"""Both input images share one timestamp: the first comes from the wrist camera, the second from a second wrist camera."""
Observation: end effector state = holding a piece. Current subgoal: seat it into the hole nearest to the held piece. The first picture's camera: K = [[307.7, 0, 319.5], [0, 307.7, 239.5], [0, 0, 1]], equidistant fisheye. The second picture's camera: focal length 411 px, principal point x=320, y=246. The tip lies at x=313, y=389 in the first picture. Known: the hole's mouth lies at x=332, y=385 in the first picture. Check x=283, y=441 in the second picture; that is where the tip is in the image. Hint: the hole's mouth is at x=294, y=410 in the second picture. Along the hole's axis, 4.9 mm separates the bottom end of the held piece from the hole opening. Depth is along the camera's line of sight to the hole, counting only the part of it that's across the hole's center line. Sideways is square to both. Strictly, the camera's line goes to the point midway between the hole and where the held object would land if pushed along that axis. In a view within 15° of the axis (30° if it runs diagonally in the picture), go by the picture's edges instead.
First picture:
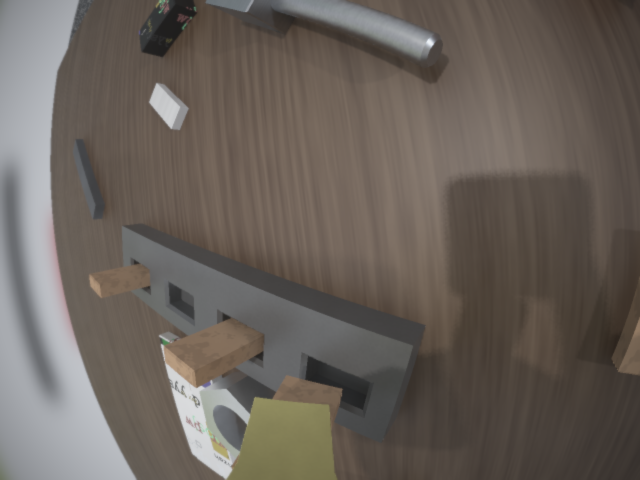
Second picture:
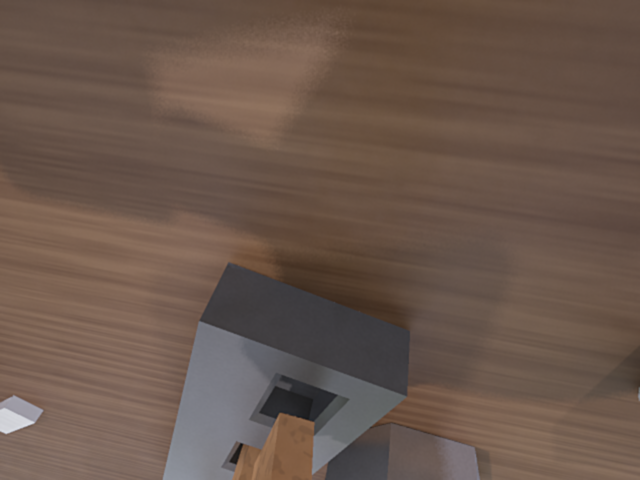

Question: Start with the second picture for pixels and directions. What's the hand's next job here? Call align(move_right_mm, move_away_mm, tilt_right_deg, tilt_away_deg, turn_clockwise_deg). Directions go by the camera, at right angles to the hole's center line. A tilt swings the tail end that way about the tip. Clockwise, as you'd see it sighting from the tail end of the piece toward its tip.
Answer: align(0.6, -3.4, -7, 16, 0)
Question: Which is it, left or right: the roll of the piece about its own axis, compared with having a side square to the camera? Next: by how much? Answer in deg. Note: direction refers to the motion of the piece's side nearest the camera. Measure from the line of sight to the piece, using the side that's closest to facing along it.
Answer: 14.1 degrees right
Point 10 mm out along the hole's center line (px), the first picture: x=314, y=403
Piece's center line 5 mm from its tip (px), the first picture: x=308, y=400
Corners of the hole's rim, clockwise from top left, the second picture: x=281, y=379, x=339, y=399, x=305, y=436, x=256, y=419
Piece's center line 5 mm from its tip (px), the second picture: x=280, y=465
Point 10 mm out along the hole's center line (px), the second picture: x=281, y=464
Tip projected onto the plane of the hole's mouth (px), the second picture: x=289, y=416
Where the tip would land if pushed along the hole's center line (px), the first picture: x=322, y=381
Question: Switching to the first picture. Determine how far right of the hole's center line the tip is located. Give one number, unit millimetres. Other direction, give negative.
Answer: -3
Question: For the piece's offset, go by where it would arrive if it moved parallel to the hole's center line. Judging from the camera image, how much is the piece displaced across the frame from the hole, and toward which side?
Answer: 3 mm toward the left
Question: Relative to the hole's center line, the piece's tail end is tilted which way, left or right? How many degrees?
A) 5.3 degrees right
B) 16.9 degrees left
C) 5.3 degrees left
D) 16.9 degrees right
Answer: D
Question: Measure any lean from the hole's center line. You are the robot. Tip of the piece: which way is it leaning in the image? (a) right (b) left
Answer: b
